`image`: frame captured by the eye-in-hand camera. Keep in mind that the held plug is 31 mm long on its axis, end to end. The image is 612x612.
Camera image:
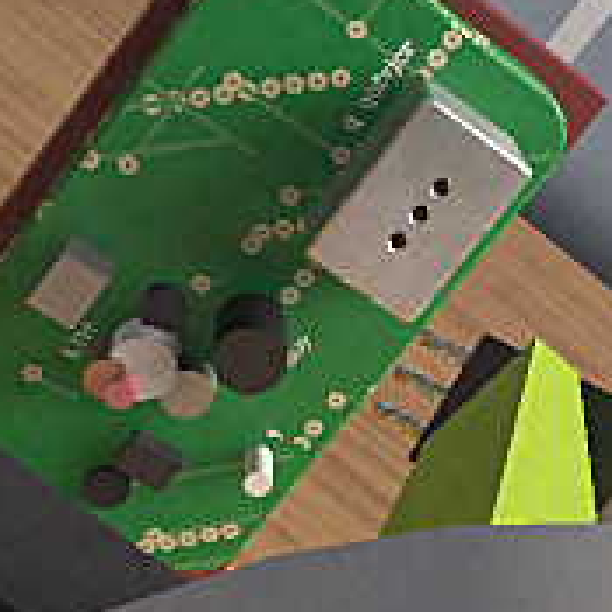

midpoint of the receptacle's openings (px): (419, 215)
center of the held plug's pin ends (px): (400, 371)
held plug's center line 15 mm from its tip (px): (506, 430)
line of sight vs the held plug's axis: 38°
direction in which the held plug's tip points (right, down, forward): [-0.62, -0.21, 0.76]
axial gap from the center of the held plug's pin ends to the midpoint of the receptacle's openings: 23.5 mm
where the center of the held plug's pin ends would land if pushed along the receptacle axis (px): (379, 264)
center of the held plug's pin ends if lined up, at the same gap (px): (448, 314)
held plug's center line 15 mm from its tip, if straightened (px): (418, 464)

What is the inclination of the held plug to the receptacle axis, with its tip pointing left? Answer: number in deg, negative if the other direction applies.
28

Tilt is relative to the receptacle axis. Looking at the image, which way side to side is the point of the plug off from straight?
Left

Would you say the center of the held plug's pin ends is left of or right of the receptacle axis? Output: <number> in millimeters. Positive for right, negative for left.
-5.0

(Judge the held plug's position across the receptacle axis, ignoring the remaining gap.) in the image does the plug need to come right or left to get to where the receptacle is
right

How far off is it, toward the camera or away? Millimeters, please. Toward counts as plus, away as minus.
-4.2 mm

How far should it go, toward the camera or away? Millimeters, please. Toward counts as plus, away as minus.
+4.2 mm

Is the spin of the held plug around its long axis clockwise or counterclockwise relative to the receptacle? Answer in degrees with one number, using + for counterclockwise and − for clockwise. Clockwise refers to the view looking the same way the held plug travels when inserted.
-4

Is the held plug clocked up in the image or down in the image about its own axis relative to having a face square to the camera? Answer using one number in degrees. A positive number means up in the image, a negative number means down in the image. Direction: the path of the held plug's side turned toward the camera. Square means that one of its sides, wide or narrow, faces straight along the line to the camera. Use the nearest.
3
